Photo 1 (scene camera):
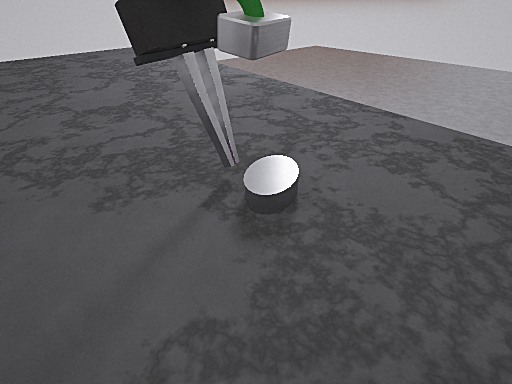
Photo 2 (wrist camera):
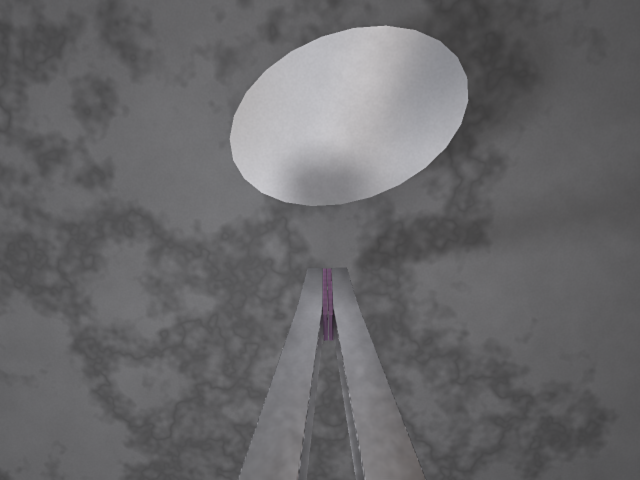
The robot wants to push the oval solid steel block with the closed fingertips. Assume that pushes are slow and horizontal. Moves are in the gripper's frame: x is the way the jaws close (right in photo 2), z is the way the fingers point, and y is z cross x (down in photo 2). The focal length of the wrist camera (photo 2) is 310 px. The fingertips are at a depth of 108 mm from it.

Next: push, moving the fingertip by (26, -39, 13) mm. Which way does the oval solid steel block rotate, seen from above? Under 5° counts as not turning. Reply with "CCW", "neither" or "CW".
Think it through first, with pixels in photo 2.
The push goes from (327, 280) to (404, 158).
In photo 2, it goes mostly up.
The center of mass is at (345, 126).
The push's line passes right of the center of mass.
Pushing up, right of the center of mass, turns it counterclockwise.
Answer: CCW

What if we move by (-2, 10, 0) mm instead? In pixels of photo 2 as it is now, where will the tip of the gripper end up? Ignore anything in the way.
(321, 302)

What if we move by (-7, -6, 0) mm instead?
(307, 266)

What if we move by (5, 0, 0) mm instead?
(340, 279)

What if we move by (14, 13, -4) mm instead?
(366, 316)

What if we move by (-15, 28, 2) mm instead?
(290, 335)
